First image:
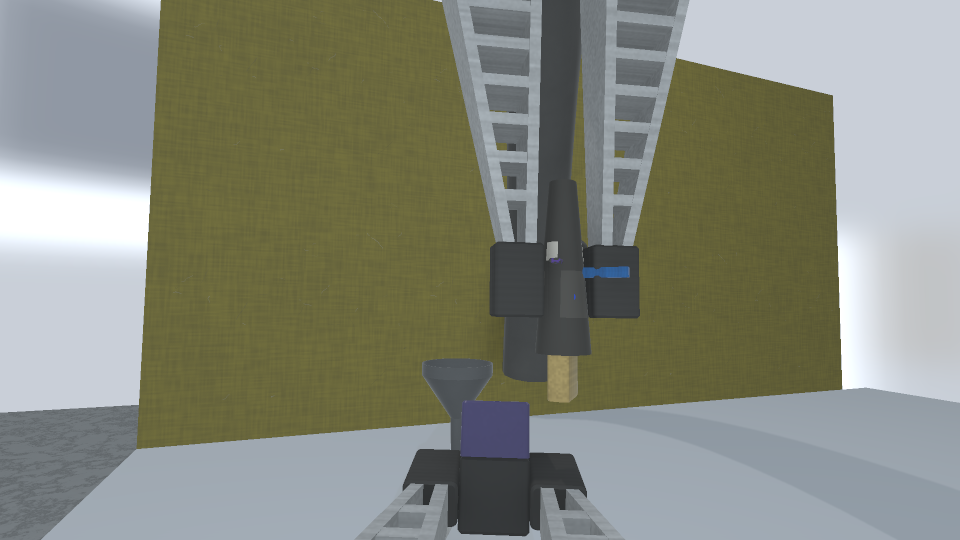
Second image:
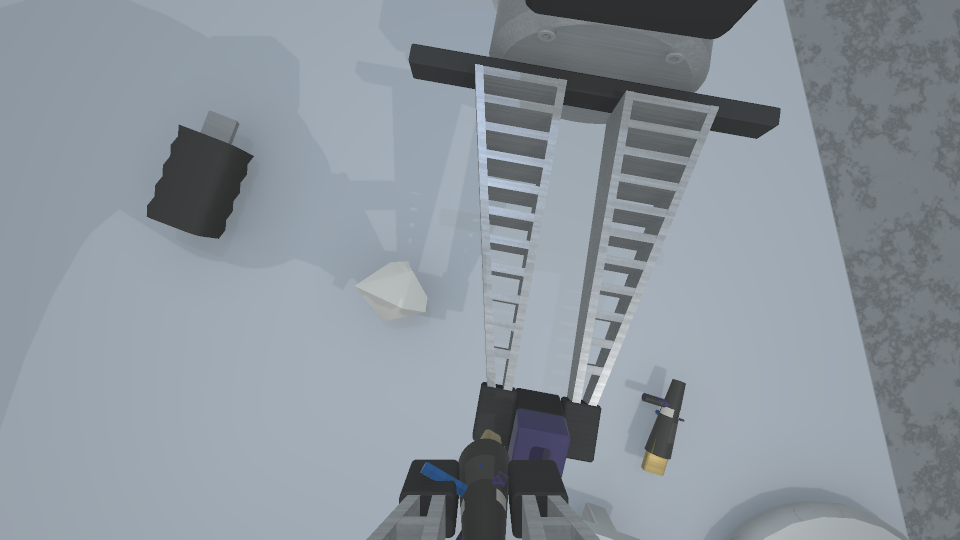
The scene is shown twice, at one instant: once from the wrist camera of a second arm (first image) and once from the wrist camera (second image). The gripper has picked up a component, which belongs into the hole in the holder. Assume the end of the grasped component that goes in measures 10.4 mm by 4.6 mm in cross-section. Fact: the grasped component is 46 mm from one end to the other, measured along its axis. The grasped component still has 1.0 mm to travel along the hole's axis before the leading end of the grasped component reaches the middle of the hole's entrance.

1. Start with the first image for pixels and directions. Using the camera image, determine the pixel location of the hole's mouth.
(495, 401)
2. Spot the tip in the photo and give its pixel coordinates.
(563, 398)
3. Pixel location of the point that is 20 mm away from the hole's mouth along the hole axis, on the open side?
(497, 310)
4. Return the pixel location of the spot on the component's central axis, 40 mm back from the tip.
(562, 211)
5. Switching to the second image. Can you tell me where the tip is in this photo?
(483, 449)
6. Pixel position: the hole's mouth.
(537, 466)
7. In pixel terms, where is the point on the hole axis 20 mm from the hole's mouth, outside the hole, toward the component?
(543, 522)
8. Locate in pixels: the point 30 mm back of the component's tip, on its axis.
(483, 512)
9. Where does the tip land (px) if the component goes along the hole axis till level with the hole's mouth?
(484, 447)
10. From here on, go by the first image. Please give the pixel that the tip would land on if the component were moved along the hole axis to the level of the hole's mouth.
(563, 403)
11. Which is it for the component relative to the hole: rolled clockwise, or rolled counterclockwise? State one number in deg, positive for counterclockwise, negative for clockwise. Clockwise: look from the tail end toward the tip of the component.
-20
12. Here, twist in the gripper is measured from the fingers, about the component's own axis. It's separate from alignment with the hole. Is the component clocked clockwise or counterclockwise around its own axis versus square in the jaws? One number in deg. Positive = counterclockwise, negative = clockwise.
-31
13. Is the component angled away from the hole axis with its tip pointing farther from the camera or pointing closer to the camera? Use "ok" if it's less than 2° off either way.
farther
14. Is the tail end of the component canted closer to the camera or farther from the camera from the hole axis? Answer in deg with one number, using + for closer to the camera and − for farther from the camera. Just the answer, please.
10
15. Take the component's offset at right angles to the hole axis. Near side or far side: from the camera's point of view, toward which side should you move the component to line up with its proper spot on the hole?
Far side
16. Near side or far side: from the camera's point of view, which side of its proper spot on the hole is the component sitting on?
Near side
